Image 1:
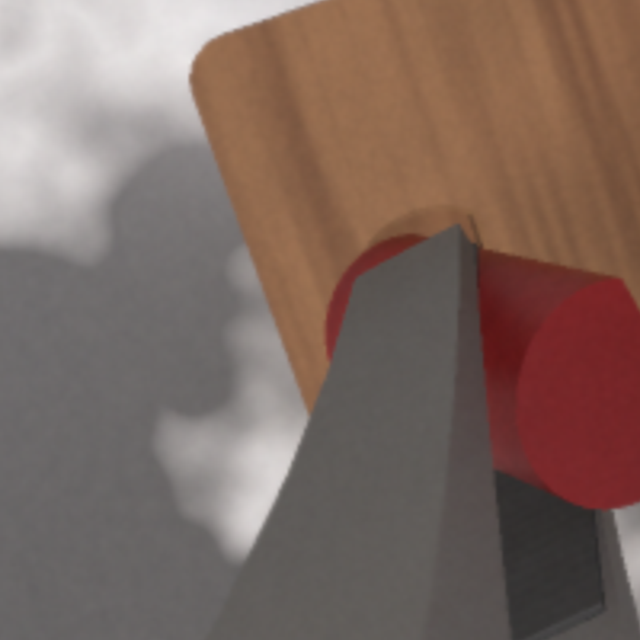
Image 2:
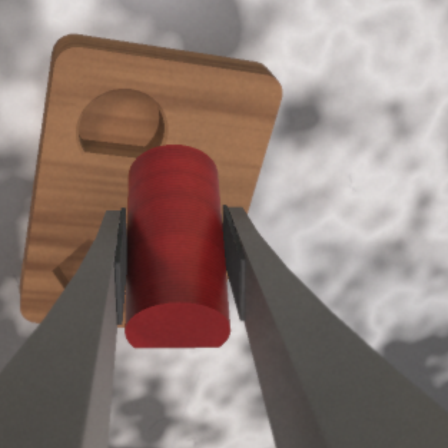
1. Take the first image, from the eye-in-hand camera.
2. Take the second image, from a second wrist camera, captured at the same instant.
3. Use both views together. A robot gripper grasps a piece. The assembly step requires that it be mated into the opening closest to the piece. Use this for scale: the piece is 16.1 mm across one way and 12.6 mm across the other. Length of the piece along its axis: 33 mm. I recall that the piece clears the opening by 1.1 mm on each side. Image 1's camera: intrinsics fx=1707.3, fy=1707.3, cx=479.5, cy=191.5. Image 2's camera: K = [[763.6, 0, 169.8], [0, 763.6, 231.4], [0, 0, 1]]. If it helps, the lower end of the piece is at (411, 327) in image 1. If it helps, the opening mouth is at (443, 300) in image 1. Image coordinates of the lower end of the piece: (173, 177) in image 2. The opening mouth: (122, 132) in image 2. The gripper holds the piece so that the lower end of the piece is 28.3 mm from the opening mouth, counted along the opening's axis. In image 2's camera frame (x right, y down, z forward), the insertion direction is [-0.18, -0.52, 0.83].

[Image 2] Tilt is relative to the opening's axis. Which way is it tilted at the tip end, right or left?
right
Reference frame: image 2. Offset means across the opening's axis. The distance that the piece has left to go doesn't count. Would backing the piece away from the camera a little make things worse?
No
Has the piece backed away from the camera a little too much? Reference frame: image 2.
No
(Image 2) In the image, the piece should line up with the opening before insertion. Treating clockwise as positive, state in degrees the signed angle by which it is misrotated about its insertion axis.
-14°
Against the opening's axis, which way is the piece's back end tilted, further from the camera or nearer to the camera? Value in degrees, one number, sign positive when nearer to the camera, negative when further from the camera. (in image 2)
-15
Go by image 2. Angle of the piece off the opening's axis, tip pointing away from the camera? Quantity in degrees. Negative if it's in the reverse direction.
-15
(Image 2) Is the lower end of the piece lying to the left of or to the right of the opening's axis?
Right
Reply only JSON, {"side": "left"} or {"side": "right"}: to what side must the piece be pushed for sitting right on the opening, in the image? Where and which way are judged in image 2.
{"side": "left"}
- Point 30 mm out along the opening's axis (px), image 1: (482, 362)
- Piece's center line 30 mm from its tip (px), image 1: (598, 387)
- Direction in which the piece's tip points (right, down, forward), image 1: [-0.47, -0.07, 0.88]
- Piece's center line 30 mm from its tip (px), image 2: (177, 318)
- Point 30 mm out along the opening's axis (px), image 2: (144, 202)
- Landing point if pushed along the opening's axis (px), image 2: (147, 115)
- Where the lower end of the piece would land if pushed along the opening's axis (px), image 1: (385, 274)
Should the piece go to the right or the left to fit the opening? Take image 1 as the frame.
It should go to the right.
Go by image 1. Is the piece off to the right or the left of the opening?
It's off to the left.
